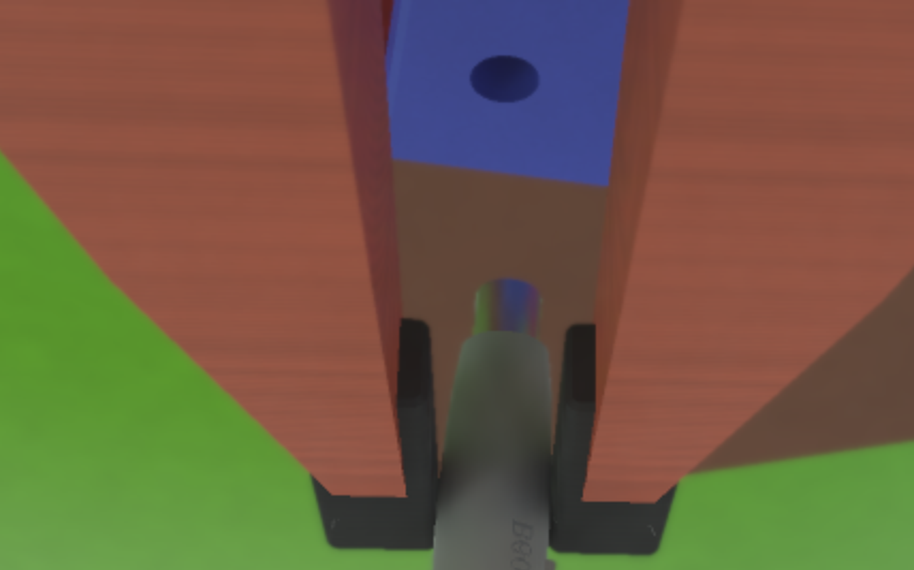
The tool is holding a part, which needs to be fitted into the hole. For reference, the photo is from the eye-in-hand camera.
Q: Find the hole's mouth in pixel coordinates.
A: (504, 79)
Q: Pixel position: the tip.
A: (509, 295)
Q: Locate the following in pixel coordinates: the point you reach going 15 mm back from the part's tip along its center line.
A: (498, 443)
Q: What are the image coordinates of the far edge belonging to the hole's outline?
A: (504, 102)
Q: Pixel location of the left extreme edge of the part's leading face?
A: (476, 293)
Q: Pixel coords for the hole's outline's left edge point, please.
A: (470, 78)
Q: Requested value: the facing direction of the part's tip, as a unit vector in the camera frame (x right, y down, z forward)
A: [0.06, -0.94, 0.34]
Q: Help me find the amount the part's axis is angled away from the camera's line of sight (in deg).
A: 60°
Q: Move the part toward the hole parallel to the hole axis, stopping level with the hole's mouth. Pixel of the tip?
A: (513, 68)
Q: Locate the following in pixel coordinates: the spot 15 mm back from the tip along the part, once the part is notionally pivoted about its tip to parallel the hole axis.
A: (506, 441)
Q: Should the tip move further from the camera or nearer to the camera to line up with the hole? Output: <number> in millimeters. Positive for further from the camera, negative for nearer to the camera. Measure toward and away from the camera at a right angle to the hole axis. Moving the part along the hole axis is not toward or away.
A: 1.6
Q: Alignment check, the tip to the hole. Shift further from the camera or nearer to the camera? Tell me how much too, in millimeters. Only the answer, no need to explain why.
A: Further, 1.6 mm
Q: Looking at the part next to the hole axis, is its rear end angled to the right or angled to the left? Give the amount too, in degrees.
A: Left, 3°
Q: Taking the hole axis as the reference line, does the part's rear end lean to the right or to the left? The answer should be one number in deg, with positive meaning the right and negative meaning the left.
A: -3
